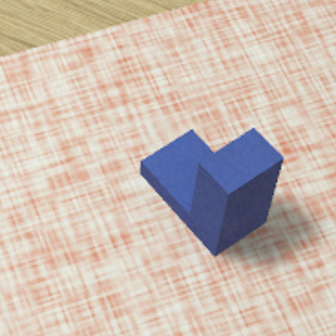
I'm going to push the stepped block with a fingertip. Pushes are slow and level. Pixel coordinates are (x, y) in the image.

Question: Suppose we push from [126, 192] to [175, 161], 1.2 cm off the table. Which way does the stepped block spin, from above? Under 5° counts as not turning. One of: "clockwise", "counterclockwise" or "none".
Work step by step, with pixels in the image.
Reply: In the image, it goes mostly right.
The center of mass is at [221, 189]. Projected to the push's height, it's at [218, 203].
The push's line passes above the center of mass.
Pushing right, above the center of mass, turns it clockwise.
Answer: clockwise
